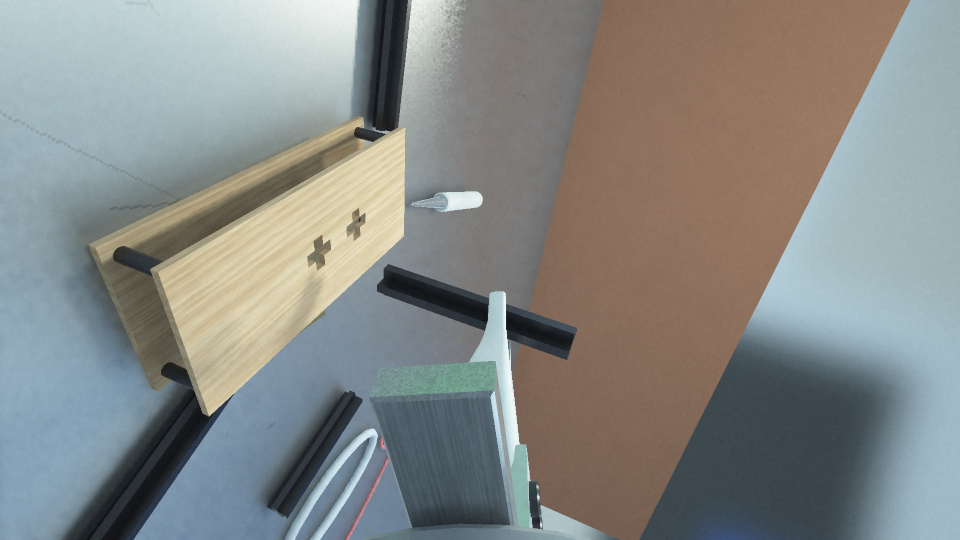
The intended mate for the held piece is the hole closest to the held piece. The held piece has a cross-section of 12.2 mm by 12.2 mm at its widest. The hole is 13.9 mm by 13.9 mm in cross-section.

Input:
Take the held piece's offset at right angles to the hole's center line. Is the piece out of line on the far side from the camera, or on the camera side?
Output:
On the far side from the camera, 4.9 mm.

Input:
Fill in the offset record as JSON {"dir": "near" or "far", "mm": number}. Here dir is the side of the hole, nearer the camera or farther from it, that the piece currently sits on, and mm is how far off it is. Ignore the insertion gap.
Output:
{"dir": "far", "mm": 4.9}

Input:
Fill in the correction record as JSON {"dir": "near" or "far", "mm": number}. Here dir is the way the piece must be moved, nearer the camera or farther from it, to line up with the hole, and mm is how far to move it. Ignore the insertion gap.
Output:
{"dir": "near", "mm": 4.9}

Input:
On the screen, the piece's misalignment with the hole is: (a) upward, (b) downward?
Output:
(b) downward

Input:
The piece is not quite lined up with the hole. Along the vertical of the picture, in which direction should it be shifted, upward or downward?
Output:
Upward

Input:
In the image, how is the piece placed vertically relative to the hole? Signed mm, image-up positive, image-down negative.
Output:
-1.2 mm
